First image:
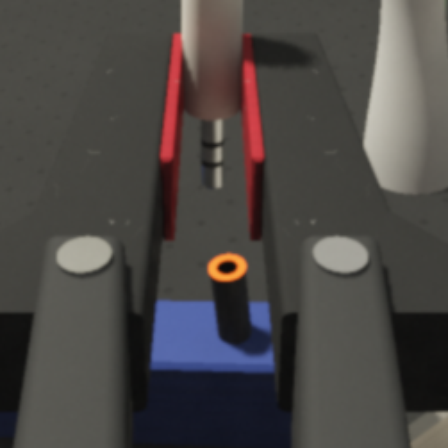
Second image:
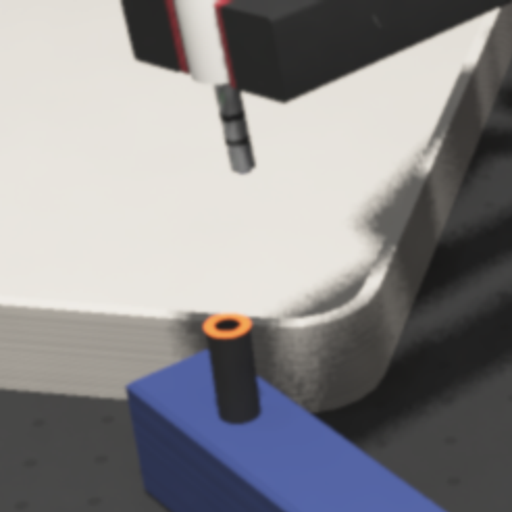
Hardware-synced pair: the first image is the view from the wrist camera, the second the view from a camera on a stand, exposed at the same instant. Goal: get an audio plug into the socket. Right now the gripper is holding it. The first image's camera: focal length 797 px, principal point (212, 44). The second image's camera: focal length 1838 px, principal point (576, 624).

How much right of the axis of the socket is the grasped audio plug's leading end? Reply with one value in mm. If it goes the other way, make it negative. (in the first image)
-0.8

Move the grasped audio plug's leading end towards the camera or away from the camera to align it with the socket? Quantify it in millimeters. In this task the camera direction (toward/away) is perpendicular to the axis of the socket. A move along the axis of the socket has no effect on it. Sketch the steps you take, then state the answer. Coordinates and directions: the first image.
The first image: tip at (212, 185), socket at (227, 267)
The second image: tip at (244, 170), socket at (227, 325)
Let g be the gap along the axis, d the offset away from the first image's camera, and s the offset to the right in the first image
s ≈ -0.8 mm
In the first image it looks 12.6 mm out along the axis: 0.76 g + 0.65 d = 12.6
In the second image it looks 20.4 mm out along the axis: 0.85 g - 0.34 d + 0.39 s = 20.4
Solving: g = 21.9 mm, d = -6.2 mm
Answer: away, 6.2 mm
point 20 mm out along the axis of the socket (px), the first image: (216, 172)
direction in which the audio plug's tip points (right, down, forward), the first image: [0.00, 0.91, 0.41]
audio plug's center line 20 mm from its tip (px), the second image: (214, 27)
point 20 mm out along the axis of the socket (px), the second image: (209, 198)
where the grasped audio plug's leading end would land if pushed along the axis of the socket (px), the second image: (261, 309)
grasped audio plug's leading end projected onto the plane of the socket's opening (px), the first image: (225, 292)

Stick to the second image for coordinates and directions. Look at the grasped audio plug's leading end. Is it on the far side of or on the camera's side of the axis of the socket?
far side

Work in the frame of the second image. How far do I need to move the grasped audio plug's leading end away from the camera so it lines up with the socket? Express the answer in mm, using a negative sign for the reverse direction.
-3.4
